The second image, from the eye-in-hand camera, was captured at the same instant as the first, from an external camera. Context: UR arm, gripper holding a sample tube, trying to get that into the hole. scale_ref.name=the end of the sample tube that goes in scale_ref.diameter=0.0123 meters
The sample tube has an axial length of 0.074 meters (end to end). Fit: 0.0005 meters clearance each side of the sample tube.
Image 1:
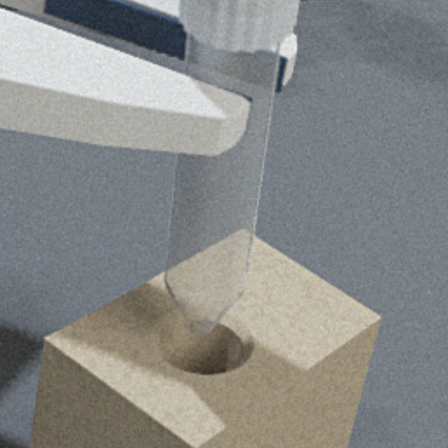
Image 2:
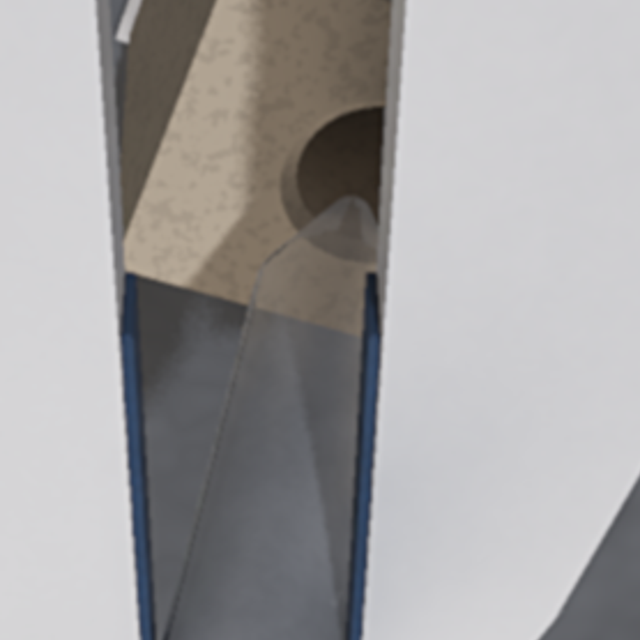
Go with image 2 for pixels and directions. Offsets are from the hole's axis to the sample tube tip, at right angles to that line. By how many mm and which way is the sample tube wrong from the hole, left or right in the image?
2.2 mm left
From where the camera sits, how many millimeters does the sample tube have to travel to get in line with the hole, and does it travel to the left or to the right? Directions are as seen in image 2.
2.2 mm, to the right
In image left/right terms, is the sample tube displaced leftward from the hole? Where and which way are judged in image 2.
Yes
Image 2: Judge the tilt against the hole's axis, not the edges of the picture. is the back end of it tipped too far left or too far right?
left
